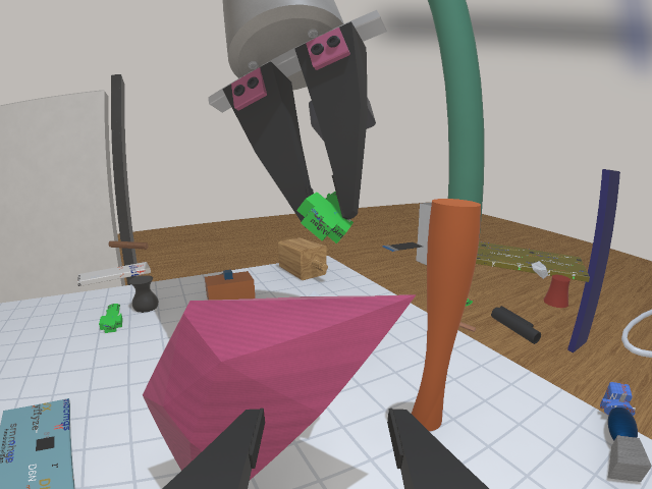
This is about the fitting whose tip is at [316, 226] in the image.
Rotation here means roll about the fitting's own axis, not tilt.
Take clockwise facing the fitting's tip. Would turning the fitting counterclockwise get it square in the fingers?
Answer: No
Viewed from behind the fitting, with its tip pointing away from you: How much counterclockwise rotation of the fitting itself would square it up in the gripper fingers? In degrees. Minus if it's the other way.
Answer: +29
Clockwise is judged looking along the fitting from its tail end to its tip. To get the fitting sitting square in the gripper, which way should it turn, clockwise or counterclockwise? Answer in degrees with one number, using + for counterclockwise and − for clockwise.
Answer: +29
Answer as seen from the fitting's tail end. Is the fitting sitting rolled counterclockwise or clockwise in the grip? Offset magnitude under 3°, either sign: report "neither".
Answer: Clockwise
